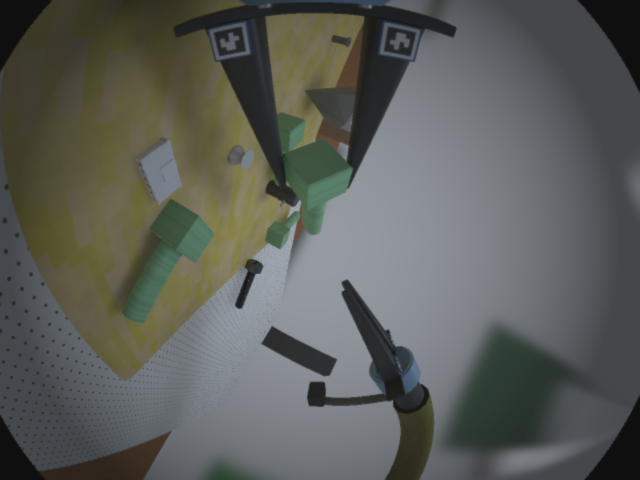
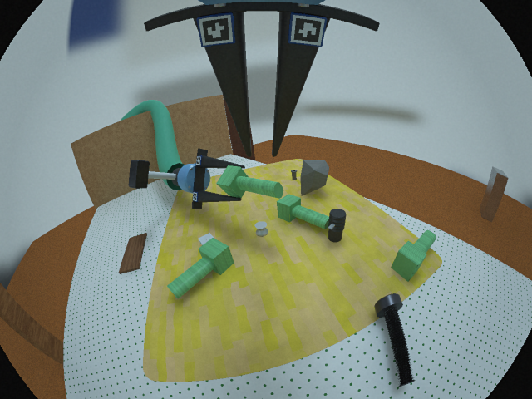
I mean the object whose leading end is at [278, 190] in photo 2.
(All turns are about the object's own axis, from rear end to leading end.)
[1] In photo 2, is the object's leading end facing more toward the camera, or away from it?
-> toward
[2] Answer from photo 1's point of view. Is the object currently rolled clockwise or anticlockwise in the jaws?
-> anticlockwise
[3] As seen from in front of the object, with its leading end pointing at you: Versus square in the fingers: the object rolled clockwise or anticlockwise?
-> clockwise
